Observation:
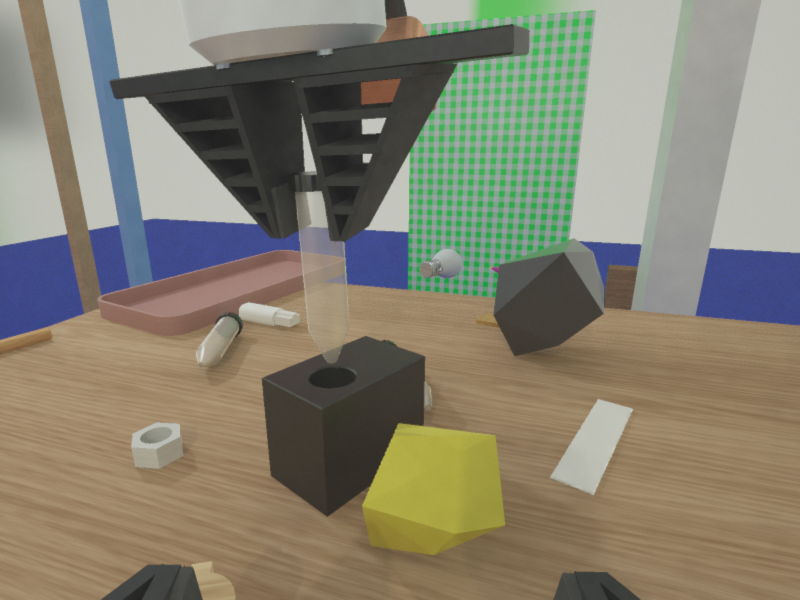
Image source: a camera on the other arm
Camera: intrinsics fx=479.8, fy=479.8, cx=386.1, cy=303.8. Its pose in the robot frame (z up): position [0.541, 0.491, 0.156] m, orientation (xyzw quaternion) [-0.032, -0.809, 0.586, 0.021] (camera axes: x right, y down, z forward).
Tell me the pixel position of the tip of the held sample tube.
(331, 361)
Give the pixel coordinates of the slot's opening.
(332, 376)
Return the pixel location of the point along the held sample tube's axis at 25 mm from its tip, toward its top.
(326, 297)
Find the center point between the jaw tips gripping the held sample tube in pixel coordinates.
(320, 232)
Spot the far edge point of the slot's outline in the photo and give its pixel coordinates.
(332, 366)
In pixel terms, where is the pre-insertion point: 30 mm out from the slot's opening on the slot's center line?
(329, 303)
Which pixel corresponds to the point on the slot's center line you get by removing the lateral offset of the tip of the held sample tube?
(331, 355)
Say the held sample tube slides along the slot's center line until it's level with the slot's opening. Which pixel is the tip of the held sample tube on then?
(332, 382)
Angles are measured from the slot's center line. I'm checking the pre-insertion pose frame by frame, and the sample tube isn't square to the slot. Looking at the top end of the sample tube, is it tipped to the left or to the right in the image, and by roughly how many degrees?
To the left, about 1.9°
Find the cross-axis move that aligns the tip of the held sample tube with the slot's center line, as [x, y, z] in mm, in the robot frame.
[0.3, -5.3, 0.0]
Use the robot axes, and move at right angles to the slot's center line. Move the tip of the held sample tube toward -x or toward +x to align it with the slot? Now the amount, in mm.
0 mm
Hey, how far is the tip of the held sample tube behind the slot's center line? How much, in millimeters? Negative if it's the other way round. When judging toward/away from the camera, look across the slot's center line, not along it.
-5
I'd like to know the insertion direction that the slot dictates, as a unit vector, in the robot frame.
[0.00, 0.00, -1.00]
